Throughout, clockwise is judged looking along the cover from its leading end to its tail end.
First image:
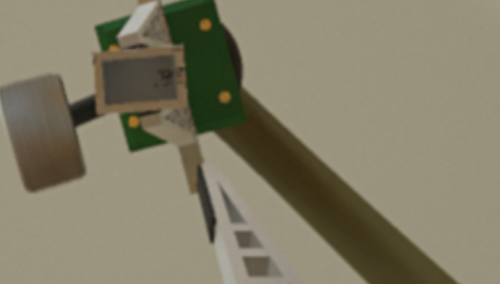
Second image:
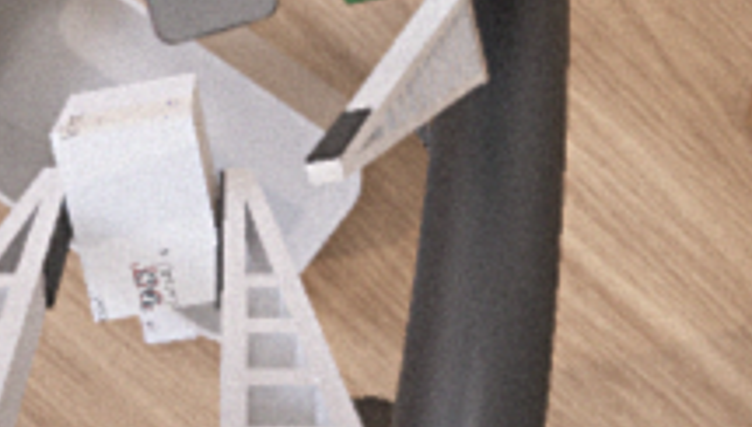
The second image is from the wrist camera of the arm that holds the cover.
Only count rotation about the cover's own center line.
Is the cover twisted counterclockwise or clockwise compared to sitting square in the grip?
clockwise

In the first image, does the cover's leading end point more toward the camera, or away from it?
toward

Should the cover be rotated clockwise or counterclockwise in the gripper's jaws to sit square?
counterclockwise
